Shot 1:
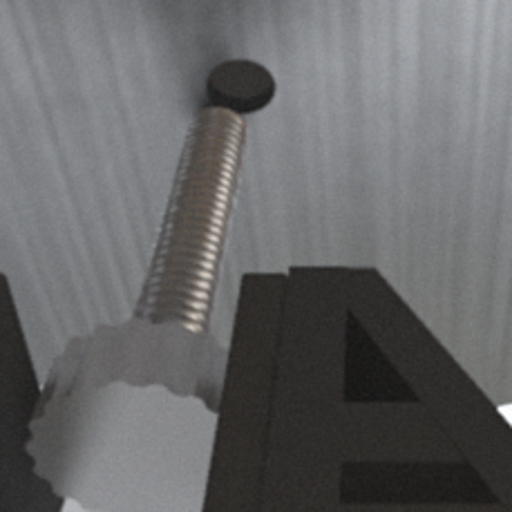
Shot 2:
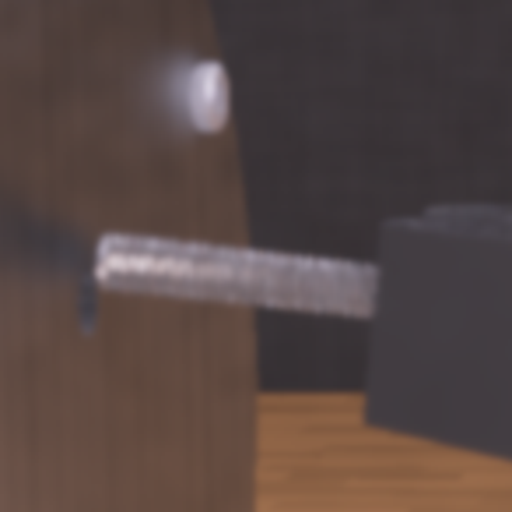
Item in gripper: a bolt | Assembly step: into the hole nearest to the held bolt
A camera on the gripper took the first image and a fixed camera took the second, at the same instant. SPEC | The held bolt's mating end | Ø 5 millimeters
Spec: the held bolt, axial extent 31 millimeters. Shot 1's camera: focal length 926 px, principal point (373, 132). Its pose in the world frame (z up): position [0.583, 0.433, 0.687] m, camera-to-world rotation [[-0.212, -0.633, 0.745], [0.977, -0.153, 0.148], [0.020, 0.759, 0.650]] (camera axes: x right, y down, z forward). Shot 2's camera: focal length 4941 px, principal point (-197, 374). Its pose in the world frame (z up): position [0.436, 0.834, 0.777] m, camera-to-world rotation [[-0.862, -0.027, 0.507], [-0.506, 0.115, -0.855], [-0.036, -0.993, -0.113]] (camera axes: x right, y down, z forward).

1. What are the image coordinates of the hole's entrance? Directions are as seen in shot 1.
(241, 87)

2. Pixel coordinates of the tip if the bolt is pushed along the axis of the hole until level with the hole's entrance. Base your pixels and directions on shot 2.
(94, 261)

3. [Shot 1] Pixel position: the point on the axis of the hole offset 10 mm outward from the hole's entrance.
(236, 172)

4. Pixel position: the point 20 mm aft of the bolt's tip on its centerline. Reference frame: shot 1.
(176, 306)

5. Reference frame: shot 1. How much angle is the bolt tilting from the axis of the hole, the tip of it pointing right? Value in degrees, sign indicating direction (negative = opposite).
5

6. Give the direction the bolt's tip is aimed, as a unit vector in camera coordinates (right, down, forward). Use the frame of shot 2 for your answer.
[-0.95, -0.11, 0.30]

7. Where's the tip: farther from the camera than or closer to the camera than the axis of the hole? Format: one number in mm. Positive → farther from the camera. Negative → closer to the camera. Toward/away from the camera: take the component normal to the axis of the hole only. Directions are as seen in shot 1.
3.9

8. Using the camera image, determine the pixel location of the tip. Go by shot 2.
(104, 261)

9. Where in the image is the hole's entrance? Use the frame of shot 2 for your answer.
(88, 303)

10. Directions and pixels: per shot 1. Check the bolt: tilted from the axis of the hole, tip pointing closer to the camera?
no

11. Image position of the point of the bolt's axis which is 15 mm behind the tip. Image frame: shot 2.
(264, 279)

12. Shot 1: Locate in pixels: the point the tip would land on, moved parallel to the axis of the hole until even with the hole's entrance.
(219, 123)

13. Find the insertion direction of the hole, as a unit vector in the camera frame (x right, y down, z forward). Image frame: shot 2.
[-0.92, -0.01, 0.38]

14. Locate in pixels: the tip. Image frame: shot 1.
(219, 131)

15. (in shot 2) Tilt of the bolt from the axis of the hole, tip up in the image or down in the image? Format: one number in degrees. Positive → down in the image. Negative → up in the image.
-6

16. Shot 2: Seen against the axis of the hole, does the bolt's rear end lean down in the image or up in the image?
down
